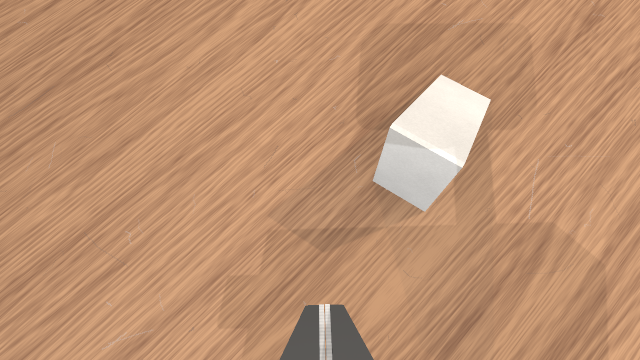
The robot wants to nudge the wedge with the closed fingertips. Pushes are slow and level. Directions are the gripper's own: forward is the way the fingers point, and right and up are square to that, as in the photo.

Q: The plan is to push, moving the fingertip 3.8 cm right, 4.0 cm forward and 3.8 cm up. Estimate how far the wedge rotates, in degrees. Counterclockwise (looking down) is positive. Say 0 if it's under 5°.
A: 0
